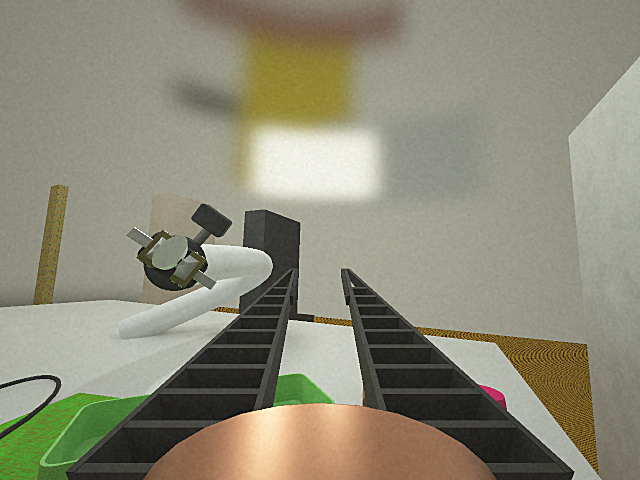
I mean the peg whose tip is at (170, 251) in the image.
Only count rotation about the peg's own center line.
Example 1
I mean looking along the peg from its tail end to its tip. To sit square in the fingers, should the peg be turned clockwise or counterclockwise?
Clockwise

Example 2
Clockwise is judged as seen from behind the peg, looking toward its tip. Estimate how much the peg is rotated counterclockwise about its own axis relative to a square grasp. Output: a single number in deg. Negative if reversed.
5.3

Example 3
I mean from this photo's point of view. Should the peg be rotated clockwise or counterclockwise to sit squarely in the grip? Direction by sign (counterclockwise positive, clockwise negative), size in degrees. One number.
5.3
